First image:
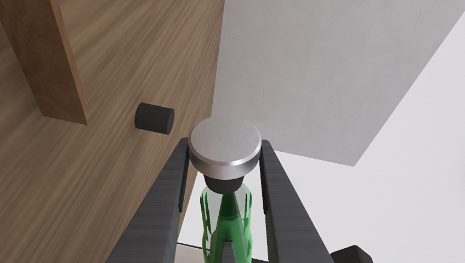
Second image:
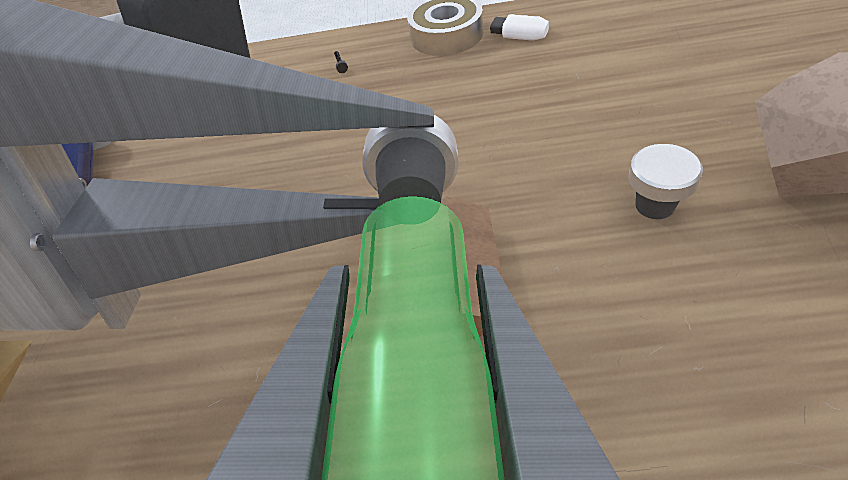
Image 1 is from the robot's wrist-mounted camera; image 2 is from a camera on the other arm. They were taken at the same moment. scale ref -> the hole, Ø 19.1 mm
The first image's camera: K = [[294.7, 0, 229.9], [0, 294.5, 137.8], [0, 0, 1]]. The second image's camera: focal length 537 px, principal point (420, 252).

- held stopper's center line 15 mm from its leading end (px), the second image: (410, 167)
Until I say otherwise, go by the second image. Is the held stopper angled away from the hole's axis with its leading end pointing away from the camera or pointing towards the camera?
away
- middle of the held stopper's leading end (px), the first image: (223, 178)
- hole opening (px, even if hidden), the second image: (412, 236)
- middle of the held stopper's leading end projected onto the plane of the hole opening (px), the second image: (410, 238)
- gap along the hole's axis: 14.5 mm
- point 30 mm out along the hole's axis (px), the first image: (224, 151)
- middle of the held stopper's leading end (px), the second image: (410, 201)
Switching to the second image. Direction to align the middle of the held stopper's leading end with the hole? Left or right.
right
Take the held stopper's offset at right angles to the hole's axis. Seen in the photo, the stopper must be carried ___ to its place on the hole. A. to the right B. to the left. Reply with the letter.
A
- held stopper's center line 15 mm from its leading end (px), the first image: (224, 153)
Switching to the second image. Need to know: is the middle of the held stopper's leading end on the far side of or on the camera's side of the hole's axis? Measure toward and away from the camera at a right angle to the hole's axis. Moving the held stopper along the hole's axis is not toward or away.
far side
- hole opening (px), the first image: (226, 197)
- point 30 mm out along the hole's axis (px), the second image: (412, 165)
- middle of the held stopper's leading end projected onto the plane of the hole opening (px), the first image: (224, 199)
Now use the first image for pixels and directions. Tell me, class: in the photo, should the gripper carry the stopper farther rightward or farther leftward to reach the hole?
It should carry it farther rightward.
